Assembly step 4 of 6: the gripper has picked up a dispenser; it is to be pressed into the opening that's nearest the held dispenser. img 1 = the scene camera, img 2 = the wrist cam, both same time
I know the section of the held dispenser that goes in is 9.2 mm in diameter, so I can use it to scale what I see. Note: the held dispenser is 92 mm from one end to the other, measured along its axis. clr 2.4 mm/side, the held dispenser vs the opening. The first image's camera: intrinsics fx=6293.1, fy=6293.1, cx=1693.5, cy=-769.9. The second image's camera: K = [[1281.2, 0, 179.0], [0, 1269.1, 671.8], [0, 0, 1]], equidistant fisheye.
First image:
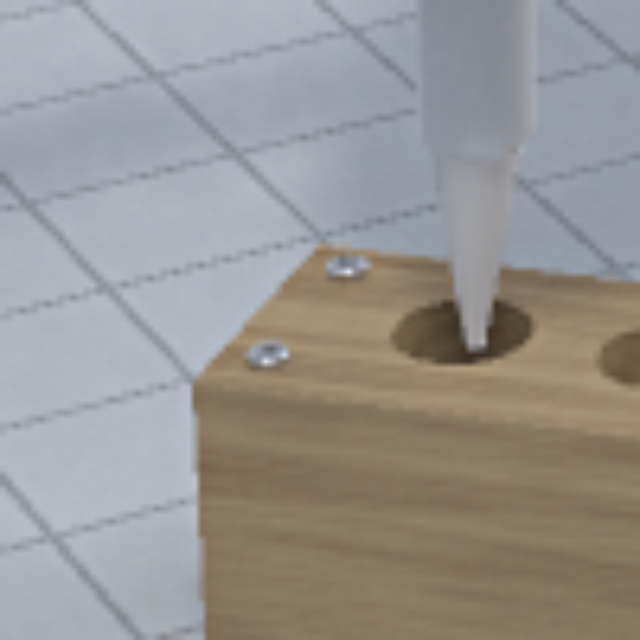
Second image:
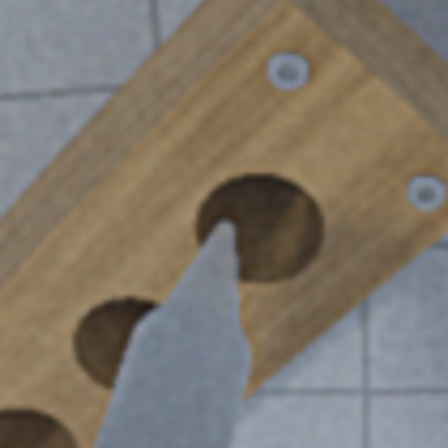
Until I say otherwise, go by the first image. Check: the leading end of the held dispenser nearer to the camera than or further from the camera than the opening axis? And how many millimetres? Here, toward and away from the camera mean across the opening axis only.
Nearer, 3 mm
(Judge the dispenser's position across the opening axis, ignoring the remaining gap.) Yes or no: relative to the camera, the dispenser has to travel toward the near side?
No
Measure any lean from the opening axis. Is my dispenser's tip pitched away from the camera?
Yes.
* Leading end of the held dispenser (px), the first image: (475, 345)
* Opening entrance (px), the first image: (462, 331)
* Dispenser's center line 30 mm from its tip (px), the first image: (475, 78)
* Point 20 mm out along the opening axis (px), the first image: (456, 148)
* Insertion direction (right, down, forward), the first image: [-0.03, 0.95, 0.30]
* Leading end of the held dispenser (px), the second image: (225, 229)
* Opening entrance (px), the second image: (259, 229)
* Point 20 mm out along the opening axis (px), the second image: (254, 329)
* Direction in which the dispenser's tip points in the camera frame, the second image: [0.16, -0.74, 0.65]
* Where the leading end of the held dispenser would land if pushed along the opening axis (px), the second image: (225, 228)
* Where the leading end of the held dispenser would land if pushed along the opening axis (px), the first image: (475, 347)
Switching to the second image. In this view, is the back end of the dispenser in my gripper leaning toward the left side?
Yes
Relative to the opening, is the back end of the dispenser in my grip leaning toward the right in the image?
No
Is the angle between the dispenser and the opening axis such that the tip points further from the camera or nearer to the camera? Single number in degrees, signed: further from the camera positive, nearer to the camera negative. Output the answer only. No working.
0
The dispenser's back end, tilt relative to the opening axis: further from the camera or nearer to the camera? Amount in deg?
0°
